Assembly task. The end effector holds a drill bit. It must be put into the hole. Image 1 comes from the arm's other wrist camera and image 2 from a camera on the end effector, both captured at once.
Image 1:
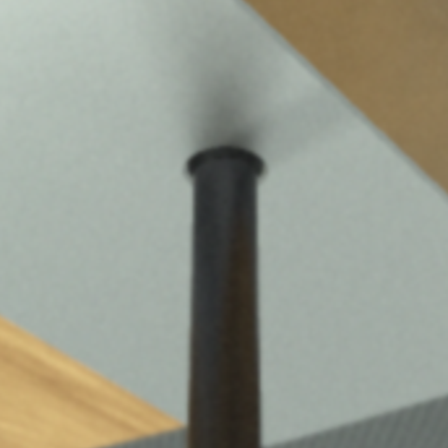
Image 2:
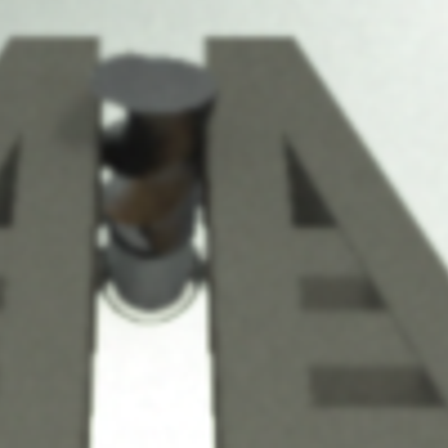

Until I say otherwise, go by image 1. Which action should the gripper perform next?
It's lined up and straight, so slide it straight in.
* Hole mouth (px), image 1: [225, 171]
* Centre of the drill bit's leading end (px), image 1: [225, 171]
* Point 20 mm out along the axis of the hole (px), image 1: [225, 398]
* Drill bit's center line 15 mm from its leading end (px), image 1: [224, 335]
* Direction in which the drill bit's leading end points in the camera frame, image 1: [0.01, -0.71, 0.71]
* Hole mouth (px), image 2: [150, 270]
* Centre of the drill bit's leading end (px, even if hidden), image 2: [150, 274]
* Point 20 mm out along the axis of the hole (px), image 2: [149, 224]
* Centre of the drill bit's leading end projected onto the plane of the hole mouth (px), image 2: [150, 274]
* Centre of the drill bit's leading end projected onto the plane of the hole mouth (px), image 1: [225, 169]
